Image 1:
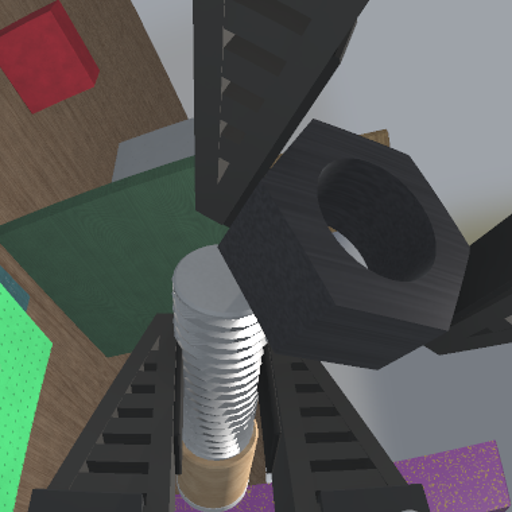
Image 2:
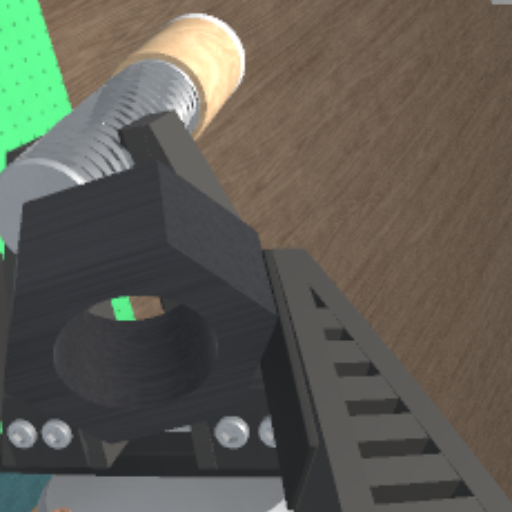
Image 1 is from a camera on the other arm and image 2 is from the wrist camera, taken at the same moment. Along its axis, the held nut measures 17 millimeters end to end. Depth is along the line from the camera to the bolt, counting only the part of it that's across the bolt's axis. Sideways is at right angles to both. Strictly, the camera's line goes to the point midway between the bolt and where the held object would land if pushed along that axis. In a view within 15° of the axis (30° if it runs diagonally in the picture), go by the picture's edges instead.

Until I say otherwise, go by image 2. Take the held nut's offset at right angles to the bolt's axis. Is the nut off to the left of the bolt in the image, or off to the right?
It's off to the right.
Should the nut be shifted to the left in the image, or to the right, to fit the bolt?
It should be shifted to the left.
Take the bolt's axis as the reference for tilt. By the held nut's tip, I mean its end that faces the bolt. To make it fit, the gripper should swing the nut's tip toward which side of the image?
Right
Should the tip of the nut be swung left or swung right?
It should be swung right.
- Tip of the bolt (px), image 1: (225, 275)
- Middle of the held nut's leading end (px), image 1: (321, 272)
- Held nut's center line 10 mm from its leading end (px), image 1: (354, 241)
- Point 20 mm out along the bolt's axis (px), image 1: (230, 182)
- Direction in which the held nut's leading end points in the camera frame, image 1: [-0.30, 0.36, 0.88]
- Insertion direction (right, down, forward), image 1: [0.00, 0.64, 0.77]
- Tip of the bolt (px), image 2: (43, 218)
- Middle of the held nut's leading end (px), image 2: (130, 267)
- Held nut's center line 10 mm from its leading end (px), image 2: (133, 317)
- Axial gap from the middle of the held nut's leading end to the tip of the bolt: 7.3 mm
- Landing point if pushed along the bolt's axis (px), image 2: (146, 244)
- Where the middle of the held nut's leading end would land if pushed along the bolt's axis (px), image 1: (314, 302)
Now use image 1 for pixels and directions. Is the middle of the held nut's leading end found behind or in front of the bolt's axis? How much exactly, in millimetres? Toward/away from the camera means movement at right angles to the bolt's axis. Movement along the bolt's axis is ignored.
3.2 mm in front
